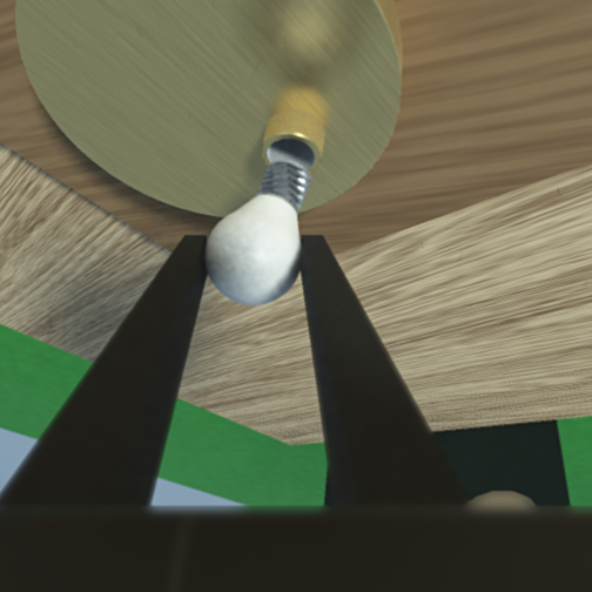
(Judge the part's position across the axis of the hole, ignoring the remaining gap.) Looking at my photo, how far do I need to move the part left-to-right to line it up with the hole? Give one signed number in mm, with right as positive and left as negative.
-0.8 mm

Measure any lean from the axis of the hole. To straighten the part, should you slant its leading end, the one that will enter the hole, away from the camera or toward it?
away

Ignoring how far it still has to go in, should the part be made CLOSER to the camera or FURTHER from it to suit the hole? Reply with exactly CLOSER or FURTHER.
FURTHER

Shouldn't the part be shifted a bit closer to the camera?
No

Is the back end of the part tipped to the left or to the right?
left

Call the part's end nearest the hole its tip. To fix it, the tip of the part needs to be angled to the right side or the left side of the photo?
It needs to be angled to the left side.
